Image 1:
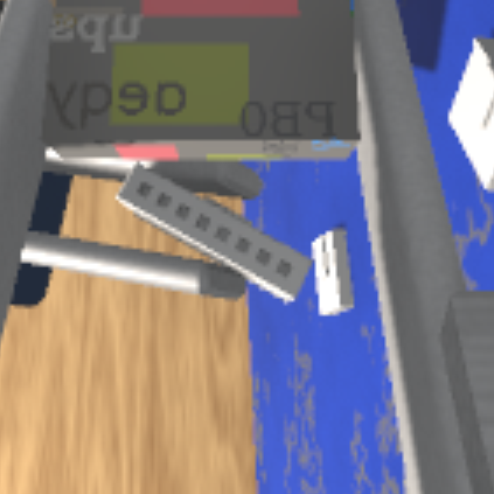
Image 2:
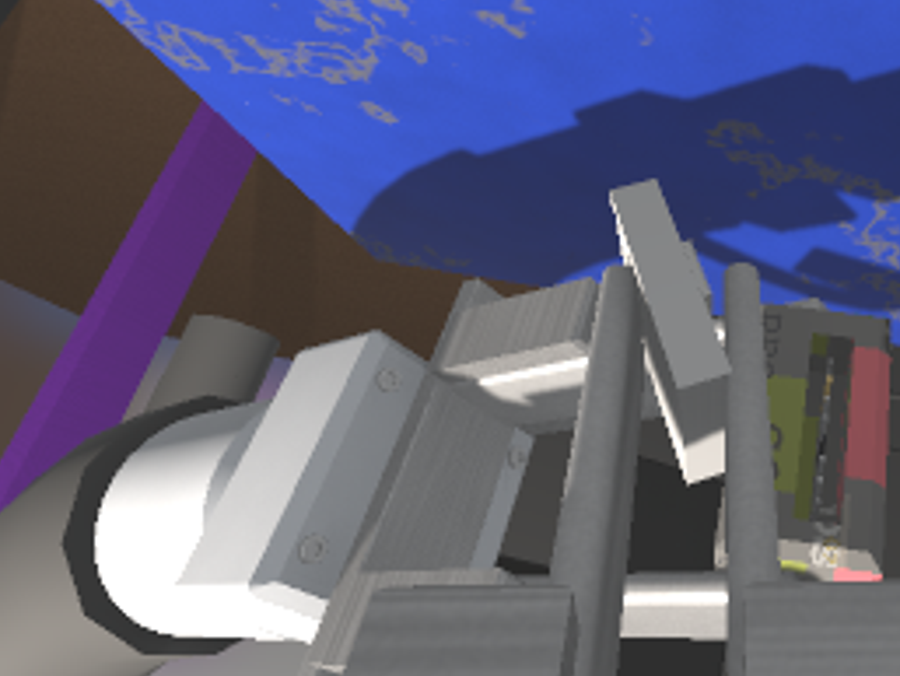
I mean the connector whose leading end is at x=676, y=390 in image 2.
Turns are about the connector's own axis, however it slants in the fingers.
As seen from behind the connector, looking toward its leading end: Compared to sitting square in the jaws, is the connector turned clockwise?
No
